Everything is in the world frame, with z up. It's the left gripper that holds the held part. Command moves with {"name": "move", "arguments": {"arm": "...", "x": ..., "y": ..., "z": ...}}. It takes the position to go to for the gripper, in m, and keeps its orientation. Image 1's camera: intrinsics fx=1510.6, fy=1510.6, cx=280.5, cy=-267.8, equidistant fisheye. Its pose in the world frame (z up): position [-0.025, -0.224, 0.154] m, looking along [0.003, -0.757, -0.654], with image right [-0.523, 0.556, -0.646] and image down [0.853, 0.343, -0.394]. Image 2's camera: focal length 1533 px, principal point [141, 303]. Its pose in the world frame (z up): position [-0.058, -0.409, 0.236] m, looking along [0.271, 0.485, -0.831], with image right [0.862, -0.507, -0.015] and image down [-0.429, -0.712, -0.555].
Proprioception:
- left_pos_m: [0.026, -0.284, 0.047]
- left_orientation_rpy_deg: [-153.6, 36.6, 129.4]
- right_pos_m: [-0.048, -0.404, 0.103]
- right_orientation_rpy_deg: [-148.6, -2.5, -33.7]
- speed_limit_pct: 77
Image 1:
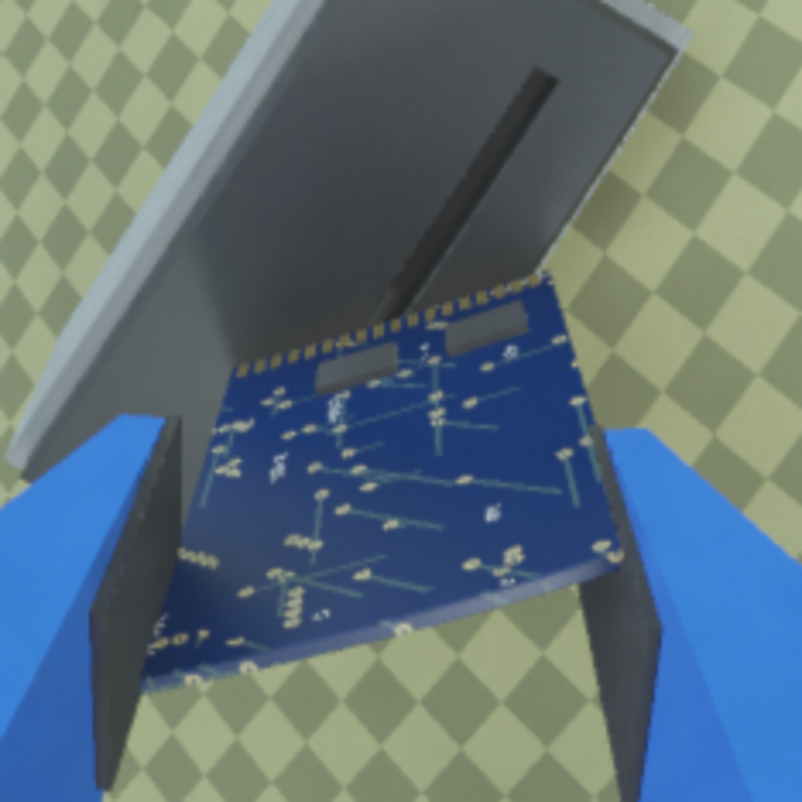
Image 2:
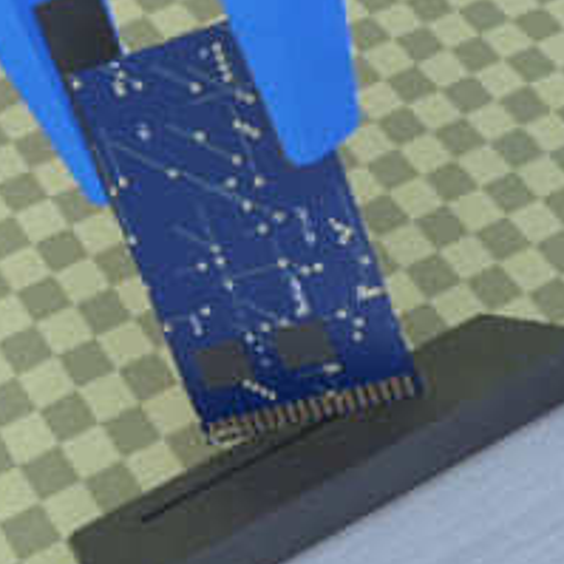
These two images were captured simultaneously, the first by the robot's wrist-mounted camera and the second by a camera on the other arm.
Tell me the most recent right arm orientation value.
[-148.6, -2.5, -33.7]
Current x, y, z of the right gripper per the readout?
[-0.048, -0.404, 0.103]
